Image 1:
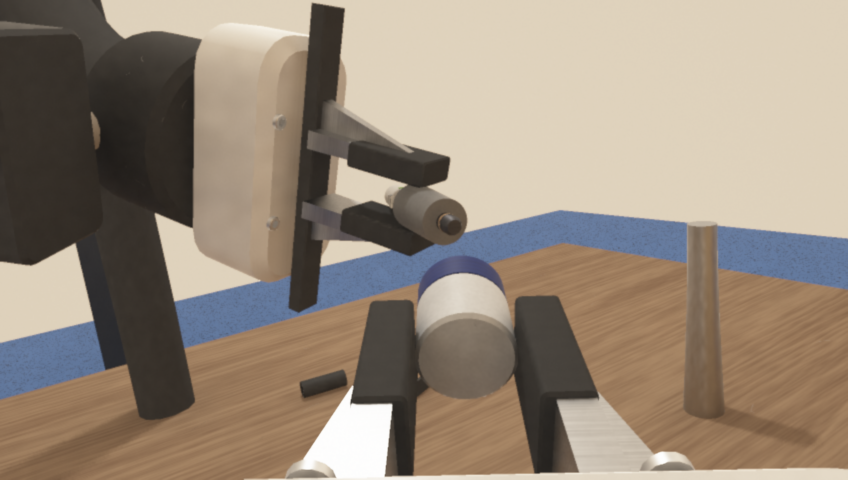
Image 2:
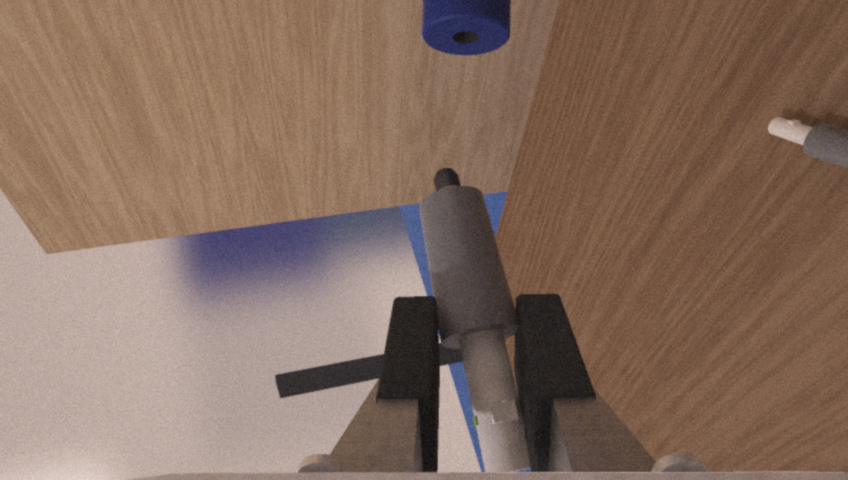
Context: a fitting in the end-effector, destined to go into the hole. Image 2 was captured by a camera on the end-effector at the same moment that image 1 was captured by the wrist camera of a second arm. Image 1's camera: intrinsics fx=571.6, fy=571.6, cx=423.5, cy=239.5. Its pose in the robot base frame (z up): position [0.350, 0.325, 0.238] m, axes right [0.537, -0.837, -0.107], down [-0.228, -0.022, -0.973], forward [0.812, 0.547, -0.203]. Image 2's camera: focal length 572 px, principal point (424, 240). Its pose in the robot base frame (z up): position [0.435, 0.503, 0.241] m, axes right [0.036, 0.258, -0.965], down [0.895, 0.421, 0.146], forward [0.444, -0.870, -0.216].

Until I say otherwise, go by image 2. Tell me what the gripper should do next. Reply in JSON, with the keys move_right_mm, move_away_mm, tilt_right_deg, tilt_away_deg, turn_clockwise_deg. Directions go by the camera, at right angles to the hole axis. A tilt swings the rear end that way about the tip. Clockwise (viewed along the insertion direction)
{"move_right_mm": 3.6, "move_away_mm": 1.0, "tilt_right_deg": -12, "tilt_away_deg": 18, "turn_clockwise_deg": 0}
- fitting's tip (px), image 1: (454, 227)
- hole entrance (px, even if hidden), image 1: (460, 293)
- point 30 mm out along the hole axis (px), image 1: (455, 238)
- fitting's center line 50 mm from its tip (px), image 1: (400, 198)
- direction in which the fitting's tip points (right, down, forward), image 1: [0.31, 0.21, -0.93]
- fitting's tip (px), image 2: (444, 172)
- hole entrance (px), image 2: (465, 37)
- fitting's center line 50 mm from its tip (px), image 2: (501, 430)
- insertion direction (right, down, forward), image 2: [0.03, -0.99, 0.10]
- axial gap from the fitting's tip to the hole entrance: 28.8 mm
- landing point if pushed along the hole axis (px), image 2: (448, 35)
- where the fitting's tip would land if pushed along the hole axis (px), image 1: (459, 278)
